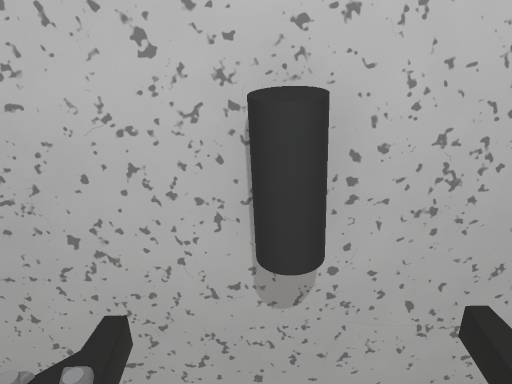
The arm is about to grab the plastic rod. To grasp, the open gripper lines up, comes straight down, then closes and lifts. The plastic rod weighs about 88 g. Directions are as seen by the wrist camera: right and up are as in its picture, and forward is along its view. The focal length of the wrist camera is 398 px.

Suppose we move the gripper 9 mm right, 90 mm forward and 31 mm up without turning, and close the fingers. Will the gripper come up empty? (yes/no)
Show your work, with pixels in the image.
Open fingertips: [202, 210] and [389, 205]
Their height above the table: 21 mm
Way in: clear.
The fingers overlap it by 17 mm from their tips.
Width at the pads: 37 mm
Once gripped, the pads press on it about 5° from head-on.
Weight: about 88 g
Center of mass: [289, 181], 14 mm horizontally from the middle of where it's gripped
The pads can hold that.
Answer: no

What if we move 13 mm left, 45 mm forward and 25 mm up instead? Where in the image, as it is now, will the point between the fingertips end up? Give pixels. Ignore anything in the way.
[251, 226]

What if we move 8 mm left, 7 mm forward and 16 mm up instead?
[268, 267]
